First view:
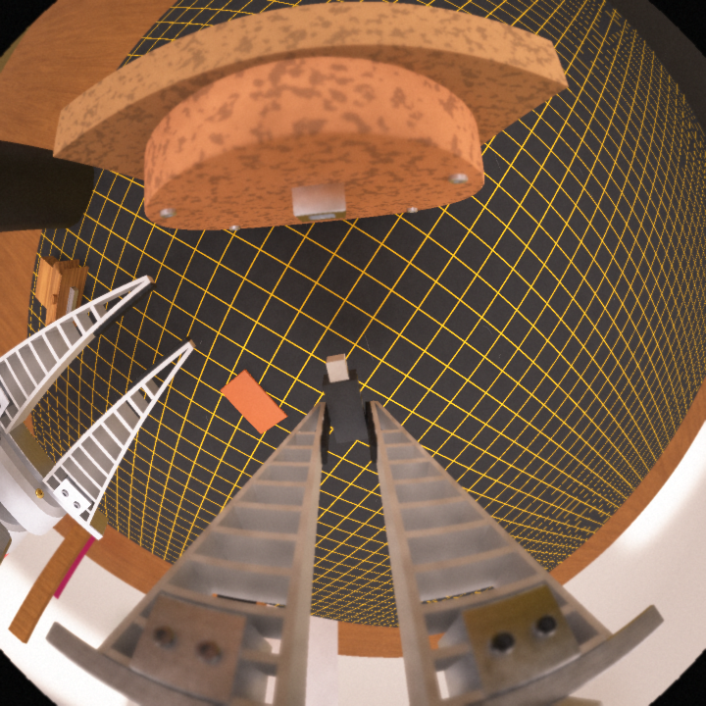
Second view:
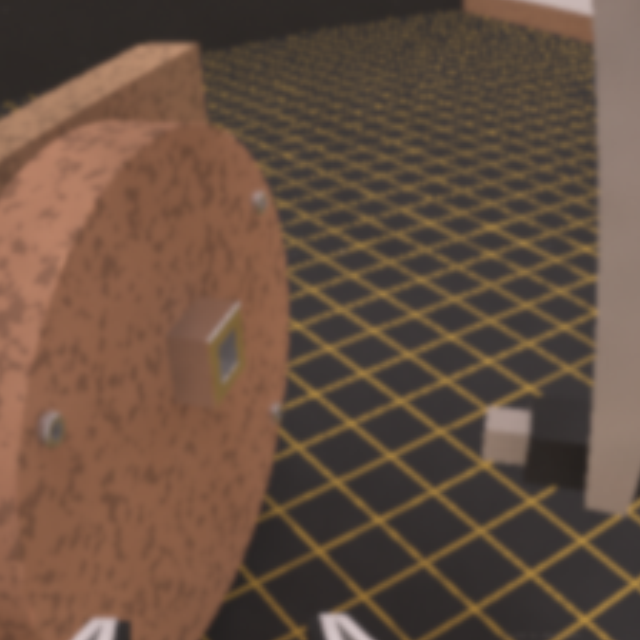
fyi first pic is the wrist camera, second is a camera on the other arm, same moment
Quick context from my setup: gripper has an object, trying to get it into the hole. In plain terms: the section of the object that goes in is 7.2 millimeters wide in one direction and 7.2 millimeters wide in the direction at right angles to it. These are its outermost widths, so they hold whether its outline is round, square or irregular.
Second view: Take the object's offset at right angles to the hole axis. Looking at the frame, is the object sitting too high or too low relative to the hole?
Too low
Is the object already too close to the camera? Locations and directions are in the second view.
No
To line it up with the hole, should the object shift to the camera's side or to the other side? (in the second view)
the camera's side
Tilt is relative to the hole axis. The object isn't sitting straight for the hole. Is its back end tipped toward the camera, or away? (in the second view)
Away
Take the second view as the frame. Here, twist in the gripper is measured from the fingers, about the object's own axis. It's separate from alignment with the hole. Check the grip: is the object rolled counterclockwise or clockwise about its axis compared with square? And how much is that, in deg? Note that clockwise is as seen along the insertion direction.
0°
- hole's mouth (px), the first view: (321, 216)
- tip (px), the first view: (335, 358)
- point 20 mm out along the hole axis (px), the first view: (327, 276)
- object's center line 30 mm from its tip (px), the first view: (350, 423)
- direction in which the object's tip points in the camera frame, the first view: [-0.18, -0.93, -0.32]
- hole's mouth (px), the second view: (228, 354)
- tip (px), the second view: (484, 433)
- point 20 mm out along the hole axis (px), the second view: (326, 369)
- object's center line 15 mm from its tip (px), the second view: (564, 442)
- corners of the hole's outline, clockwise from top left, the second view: (234, 326), (238, 361), (222, 383), (218, 348)
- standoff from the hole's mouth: 51.0 mm
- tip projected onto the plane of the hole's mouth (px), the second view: (231, 388)
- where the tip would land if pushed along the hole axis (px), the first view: (322, 220)
